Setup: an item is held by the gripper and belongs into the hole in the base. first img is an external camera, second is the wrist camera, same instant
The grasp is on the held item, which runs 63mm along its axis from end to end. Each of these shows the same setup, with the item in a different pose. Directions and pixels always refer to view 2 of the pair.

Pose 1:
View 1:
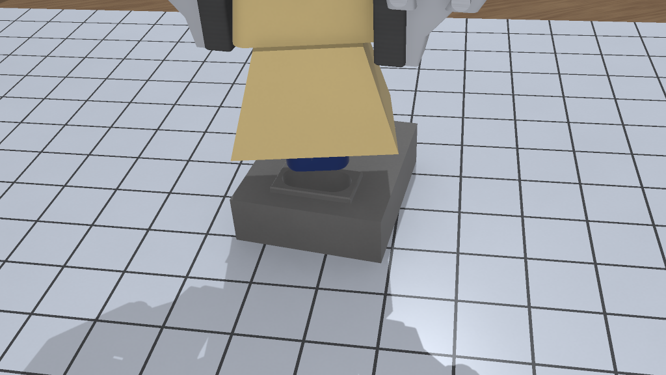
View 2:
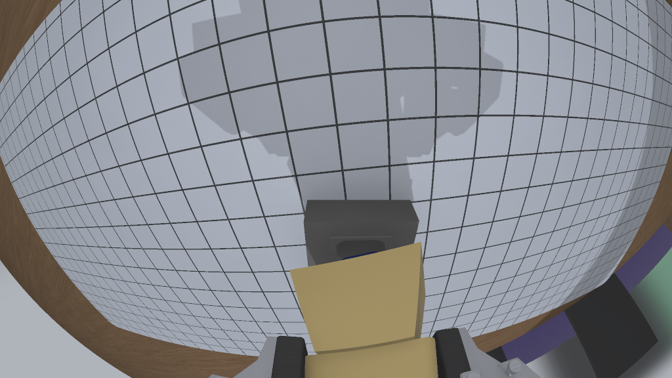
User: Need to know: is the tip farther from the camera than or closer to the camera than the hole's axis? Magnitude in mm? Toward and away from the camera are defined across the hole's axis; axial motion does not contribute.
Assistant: Farther, 2 mm

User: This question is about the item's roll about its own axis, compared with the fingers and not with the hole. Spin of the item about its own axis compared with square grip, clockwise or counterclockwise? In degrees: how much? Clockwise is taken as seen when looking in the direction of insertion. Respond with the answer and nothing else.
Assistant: Counterclockwise, 17 degrees

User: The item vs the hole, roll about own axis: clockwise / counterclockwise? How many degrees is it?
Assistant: Counterclockwise, 17 degrees
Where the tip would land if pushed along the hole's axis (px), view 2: [360, 253]
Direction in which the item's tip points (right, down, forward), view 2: [0.00, -0.51, 0.86]

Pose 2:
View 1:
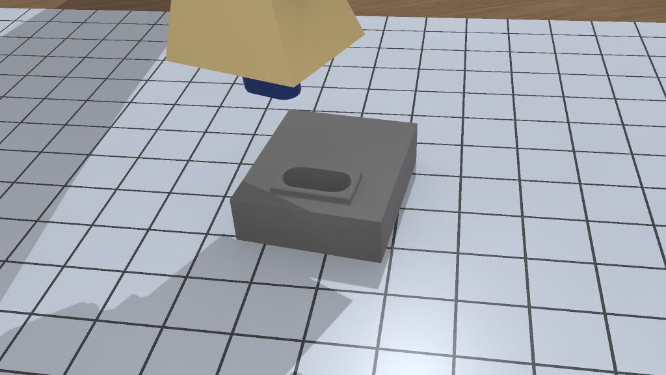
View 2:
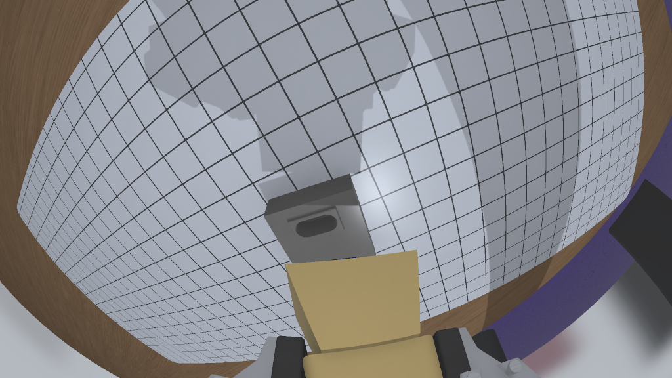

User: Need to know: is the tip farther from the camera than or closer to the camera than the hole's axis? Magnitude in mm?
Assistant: Closer, 1 mm

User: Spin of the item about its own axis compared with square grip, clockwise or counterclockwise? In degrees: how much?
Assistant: 0 degrees

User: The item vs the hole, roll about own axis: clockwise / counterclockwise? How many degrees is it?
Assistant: Clockwise, 18 degrees
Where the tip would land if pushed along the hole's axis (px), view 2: [341, 224]
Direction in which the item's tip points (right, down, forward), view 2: [-0.14, -0.47, 0.87]
